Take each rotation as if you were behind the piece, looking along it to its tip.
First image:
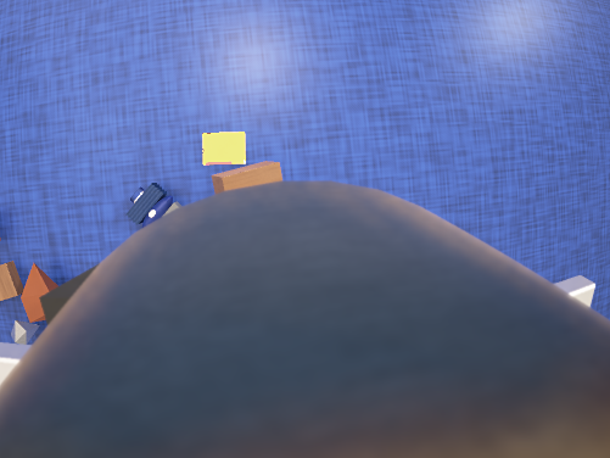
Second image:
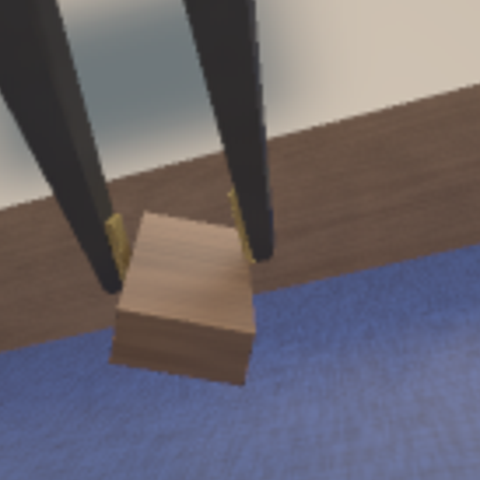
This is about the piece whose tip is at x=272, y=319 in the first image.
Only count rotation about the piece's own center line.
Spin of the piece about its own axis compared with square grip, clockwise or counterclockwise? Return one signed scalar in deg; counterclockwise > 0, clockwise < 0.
25
